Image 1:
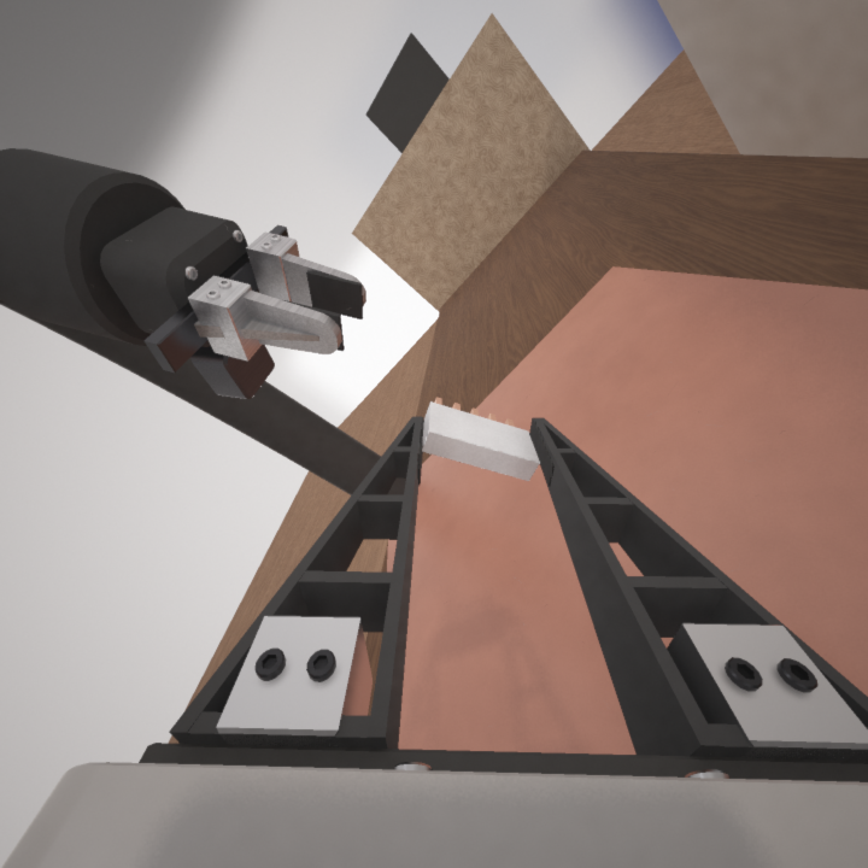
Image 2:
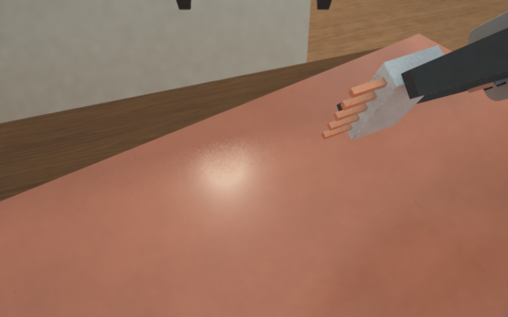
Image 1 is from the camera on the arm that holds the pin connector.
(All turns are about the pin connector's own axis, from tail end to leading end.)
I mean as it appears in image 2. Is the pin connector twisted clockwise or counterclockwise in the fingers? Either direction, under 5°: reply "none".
counterclockwise
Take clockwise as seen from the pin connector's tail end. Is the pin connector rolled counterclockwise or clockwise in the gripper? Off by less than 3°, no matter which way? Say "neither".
clockwise
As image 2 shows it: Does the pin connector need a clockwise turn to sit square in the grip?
yes
